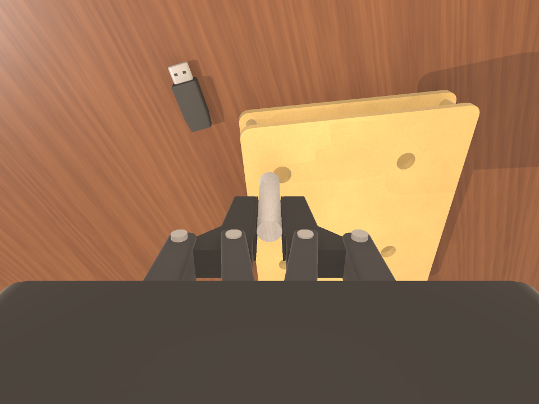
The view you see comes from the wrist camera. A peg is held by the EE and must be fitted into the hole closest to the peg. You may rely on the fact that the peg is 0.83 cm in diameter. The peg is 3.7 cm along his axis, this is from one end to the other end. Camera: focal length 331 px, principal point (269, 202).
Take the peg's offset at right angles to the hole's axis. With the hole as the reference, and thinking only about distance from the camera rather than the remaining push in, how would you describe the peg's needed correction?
Further from the camera
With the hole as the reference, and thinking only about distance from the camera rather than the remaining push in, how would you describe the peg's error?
Closer to the camera than the target
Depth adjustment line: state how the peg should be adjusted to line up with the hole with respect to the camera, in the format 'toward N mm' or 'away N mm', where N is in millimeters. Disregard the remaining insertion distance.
away 2.9 mm
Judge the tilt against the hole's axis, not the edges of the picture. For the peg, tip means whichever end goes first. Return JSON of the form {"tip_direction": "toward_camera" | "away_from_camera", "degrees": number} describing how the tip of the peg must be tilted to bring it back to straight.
{"tip_direction": "toward_camera", "degrees": 6.7}
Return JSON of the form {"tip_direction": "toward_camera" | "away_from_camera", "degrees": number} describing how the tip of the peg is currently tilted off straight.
{"tip_direction": "away_from_camera", "degrees": 6.7}
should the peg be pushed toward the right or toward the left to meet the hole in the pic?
toward the right
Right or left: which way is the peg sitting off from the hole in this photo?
left
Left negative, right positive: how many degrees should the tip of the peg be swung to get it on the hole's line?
-4.6°
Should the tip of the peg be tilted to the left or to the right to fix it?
The tip should be tilted to the left.
